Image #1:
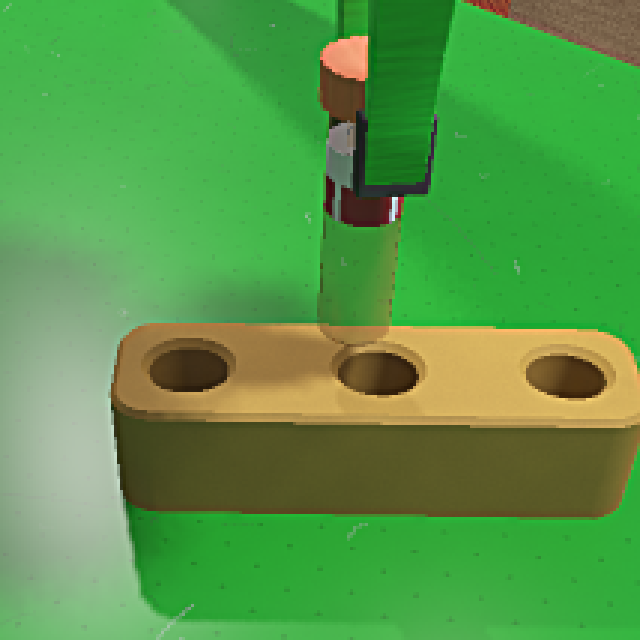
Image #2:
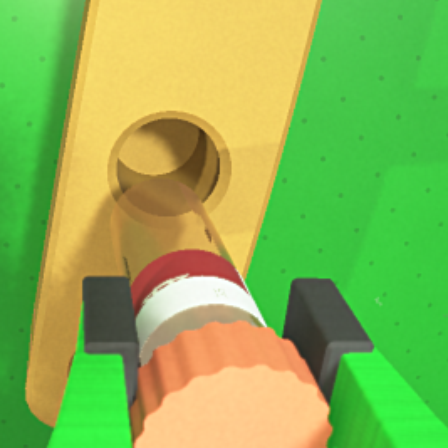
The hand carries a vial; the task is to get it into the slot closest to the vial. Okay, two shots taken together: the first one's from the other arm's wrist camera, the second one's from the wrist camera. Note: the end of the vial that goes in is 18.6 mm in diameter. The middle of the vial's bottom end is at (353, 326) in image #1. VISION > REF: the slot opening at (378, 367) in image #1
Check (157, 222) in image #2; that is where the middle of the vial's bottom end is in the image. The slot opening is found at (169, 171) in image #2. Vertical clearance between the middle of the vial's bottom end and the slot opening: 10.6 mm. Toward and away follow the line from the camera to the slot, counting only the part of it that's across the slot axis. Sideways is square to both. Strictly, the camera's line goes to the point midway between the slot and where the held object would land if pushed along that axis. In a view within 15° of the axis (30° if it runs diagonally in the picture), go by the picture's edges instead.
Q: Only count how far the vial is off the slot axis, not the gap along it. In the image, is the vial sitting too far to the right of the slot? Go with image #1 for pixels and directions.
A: No
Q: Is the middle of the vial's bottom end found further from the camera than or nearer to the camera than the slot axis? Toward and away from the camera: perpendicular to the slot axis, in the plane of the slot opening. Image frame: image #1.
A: Further
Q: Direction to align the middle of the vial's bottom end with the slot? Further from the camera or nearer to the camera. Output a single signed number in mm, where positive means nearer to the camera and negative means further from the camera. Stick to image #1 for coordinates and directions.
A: 2
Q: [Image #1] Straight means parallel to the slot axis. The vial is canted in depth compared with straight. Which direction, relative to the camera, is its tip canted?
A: Away from the camera
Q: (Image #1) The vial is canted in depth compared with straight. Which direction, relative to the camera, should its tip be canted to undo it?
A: Toward the camera
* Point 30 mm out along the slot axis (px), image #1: (388, 262)
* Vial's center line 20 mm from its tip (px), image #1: (359, 256)
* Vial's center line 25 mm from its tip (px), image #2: (178, 281)
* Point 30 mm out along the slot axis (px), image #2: (192, 229)
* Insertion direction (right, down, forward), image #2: [0.00, -0.52, 0.85]
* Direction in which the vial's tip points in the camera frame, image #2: [-0.03, -0.52, 0.85]
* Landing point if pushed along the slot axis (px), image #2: (152, 202)
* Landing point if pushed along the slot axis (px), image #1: (350, 362)
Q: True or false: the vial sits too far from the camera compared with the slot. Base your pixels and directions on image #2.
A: True
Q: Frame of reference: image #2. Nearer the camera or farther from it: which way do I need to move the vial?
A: Nearer the camera.
